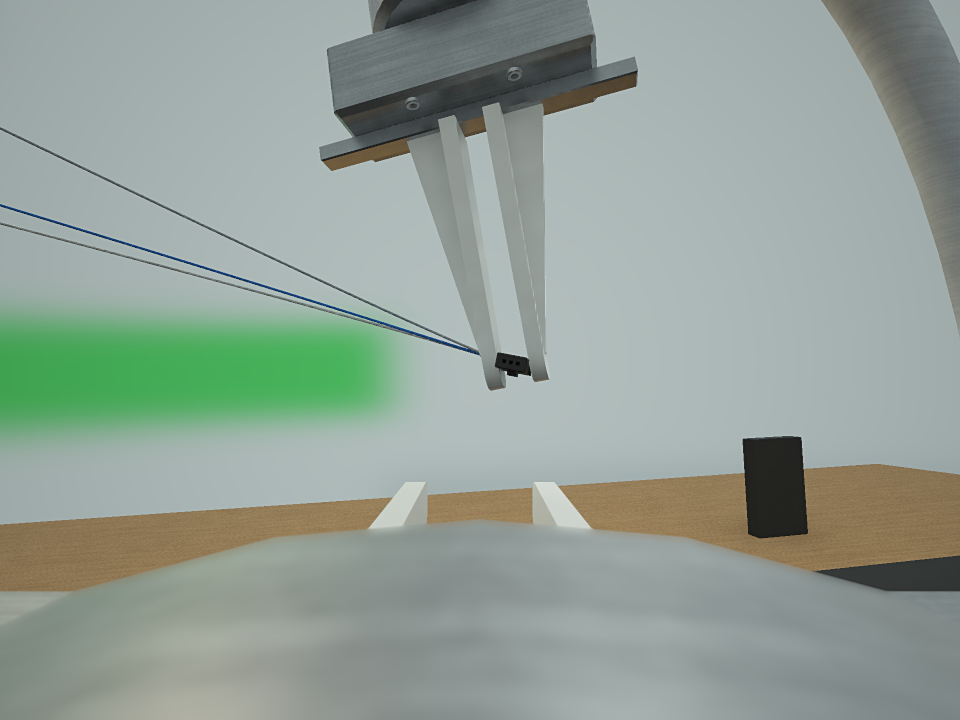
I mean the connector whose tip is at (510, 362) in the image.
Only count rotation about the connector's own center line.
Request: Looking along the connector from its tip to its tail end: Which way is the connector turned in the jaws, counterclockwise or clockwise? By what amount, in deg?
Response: Clockwise, 21.9 degrees
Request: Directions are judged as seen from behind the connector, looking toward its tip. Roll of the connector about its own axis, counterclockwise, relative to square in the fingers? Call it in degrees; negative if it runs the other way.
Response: 21.9
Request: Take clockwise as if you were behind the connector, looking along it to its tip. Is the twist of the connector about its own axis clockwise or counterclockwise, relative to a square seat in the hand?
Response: Counterclockwise
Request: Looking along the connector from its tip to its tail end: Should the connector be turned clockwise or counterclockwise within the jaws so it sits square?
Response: Counterclockwise
